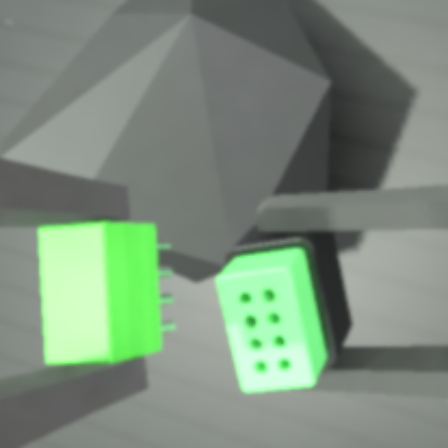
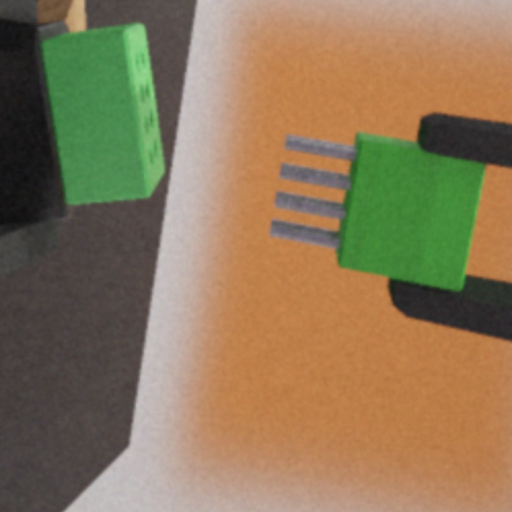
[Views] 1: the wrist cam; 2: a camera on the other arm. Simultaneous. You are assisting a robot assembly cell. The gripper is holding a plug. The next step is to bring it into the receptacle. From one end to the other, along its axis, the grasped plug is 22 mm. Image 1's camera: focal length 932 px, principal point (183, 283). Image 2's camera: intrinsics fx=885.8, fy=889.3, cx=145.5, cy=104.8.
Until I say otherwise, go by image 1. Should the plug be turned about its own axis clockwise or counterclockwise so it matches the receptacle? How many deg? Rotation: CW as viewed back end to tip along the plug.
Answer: 5.2° counterclockwise
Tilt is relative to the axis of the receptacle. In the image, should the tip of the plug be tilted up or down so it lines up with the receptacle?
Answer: up
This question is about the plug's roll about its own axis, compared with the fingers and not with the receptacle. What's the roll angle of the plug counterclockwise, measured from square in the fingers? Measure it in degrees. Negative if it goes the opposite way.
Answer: -3.3
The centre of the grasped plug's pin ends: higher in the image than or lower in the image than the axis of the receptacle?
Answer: higher
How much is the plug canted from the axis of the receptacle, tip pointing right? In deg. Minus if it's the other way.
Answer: +3.3
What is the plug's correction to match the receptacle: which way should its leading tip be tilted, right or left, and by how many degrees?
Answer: Left, 3.3 degrees
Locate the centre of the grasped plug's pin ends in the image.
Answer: (155, 285)
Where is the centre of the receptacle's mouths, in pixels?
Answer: (264, 332)
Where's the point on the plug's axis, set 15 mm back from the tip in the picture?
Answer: (103, 291)
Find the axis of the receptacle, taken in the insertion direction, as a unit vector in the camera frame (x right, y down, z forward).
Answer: [0.33, -0.32, 0.89]
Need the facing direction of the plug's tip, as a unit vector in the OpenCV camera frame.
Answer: [0.37, -0.04, 0.93]
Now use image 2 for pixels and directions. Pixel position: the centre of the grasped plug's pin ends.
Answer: (277, 184)
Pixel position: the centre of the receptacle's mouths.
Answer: (147, 106)
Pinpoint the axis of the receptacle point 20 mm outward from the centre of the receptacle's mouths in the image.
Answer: (330, 85)
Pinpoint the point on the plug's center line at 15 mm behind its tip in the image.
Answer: (405, 207)
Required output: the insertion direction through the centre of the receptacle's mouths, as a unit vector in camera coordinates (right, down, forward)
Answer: [-0.98, 0.11, 0.19]
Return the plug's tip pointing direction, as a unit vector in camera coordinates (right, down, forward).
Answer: [-0.97, -0.17, 0.15]
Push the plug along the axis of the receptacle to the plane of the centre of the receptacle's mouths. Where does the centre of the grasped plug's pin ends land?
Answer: (173, 194)
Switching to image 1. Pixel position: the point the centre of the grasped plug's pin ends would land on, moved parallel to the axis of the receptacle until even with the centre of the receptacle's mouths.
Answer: (187, 257)
